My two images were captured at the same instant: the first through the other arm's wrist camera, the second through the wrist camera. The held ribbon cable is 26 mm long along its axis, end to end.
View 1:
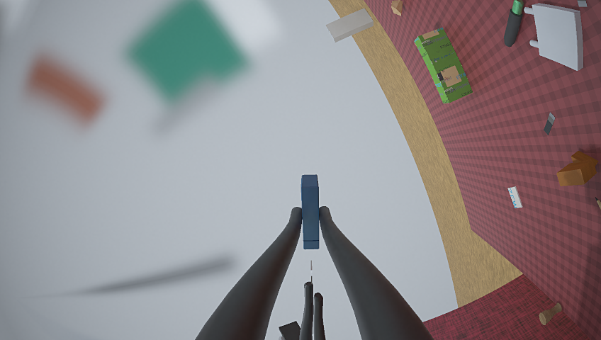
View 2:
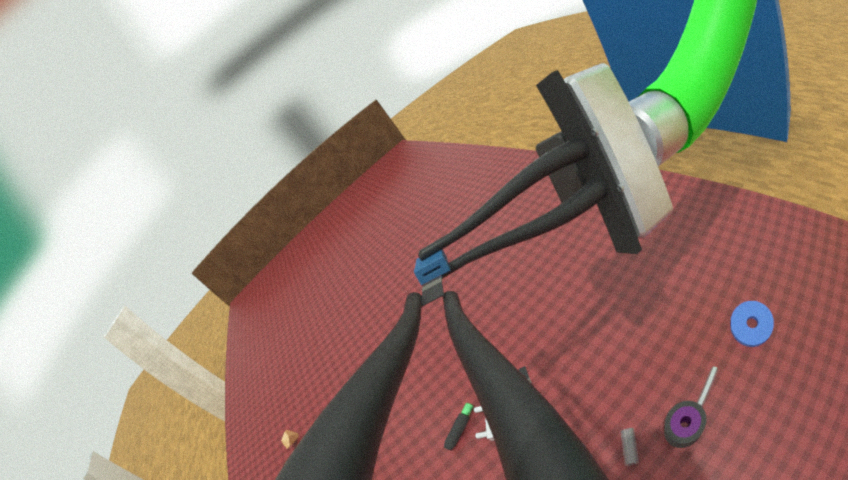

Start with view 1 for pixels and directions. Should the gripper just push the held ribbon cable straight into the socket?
Yes. It's lined up and straight, so push it straight in.
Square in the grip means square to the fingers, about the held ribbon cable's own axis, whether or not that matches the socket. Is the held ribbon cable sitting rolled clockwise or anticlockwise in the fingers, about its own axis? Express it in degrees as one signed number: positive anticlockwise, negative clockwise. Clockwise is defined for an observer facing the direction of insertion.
27
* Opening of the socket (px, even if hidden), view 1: (311, 240)
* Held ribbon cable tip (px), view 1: (311, 265)
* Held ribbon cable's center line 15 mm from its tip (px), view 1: (311, 284)
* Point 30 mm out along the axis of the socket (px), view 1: (312, 283)
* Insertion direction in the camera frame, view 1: [-0.04, -0.94, -0.33]
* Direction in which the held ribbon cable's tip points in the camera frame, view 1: [-0.04, -0.95, -0.32]
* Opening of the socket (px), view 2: (432, 271)
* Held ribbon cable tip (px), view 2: (431, 280)
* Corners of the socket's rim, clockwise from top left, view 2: (422, 274), (440, 265), (441, 267), (424, 277)
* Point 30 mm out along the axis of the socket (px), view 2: (432, 290)
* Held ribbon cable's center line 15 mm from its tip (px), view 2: (432, 291)
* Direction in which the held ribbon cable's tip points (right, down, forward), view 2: [0.01, -0.12, 0.99]
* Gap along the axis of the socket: 0.0161 m
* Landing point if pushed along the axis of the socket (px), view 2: (431, 271)
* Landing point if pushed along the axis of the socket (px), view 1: (310, 240)
